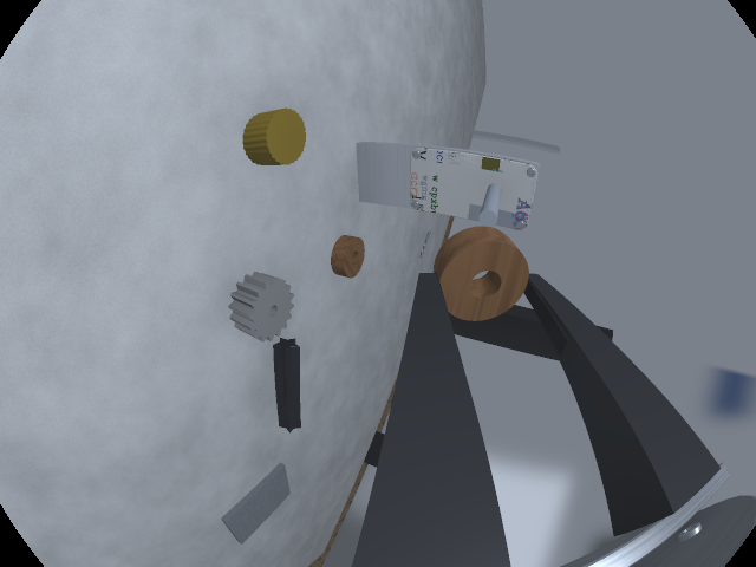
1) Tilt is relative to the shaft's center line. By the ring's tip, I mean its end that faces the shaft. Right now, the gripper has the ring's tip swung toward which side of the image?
Left

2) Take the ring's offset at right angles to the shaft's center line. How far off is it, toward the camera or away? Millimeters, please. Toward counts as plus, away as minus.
-1.6 mm

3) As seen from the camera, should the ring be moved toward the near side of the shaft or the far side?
near

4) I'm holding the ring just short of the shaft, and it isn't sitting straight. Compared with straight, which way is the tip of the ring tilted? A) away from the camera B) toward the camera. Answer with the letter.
A

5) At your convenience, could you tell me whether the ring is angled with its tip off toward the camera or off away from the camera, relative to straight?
Away
